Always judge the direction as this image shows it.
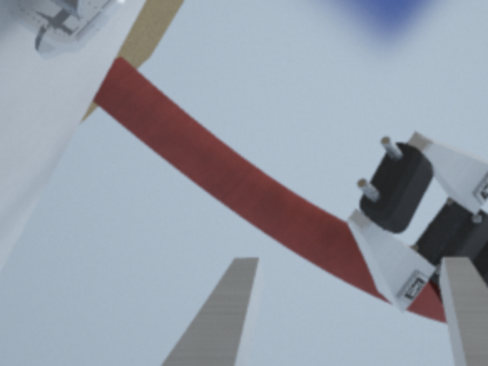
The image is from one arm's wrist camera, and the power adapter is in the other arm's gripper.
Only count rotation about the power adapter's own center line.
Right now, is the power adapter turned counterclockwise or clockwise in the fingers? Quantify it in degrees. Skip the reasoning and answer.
Counterclockwise, 12 deg
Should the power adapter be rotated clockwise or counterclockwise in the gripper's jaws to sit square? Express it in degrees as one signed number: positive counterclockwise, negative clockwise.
-12
